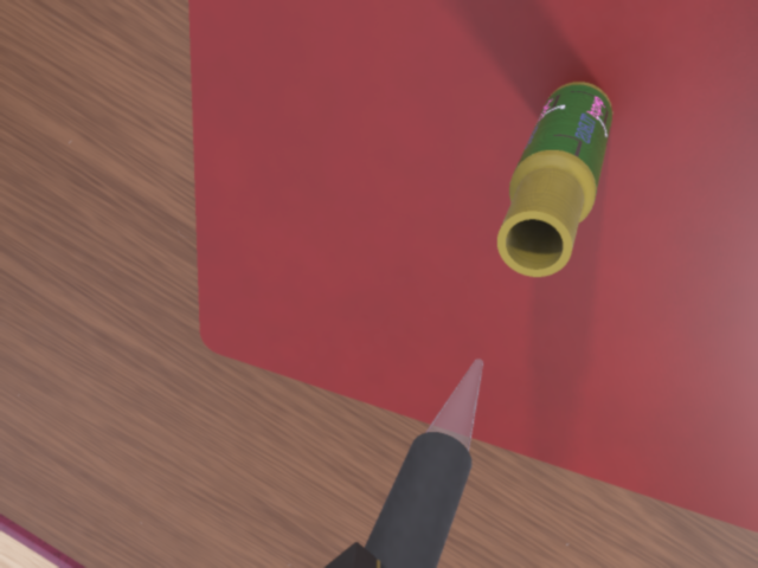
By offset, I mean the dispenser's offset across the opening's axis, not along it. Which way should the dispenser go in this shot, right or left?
It should go right.
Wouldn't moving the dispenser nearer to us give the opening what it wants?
Yes
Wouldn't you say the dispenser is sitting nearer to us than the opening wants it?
No
